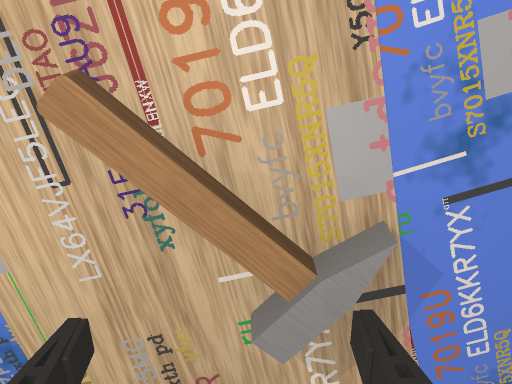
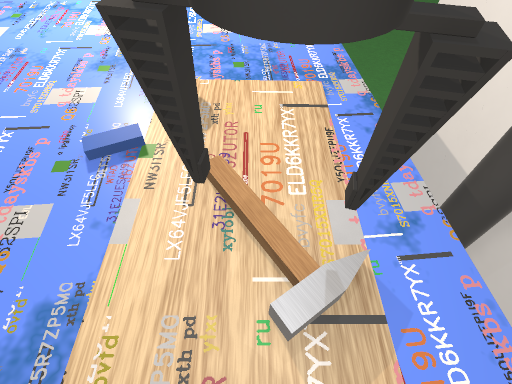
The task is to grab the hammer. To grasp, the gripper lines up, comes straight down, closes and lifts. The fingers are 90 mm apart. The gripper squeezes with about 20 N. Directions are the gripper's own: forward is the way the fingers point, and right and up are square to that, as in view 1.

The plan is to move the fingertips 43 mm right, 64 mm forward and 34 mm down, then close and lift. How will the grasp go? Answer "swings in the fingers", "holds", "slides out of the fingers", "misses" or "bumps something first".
holds

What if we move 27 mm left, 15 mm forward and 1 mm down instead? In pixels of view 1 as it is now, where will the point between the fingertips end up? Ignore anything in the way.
[152, 307]
